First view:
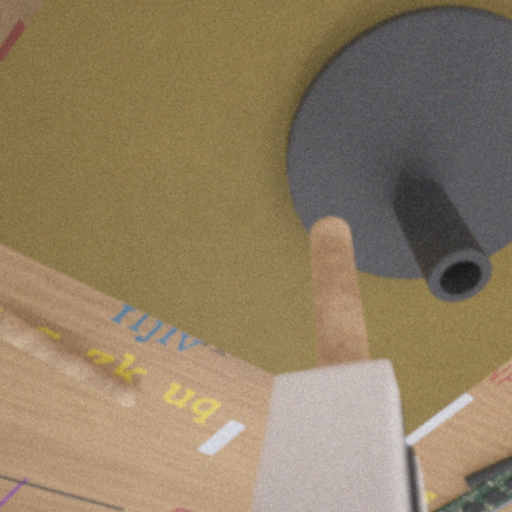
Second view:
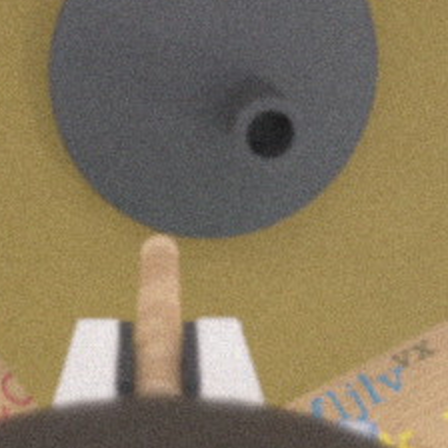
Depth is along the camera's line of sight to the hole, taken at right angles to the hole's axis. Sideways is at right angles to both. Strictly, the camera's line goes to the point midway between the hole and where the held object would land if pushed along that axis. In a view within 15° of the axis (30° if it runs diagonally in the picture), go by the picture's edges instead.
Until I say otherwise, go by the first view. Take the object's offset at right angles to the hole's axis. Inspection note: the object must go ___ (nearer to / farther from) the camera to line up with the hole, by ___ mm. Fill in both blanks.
Farther from, 24.7 mm

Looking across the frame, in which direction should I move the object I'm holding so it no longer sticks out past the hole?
To the right.

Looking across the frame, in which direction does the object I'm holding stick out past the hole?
To the left.

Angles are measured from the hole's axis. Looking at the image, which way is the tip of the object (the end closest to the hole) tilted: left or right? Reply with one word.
right

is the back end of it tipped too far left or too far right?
left

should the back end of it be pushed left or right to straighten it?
right
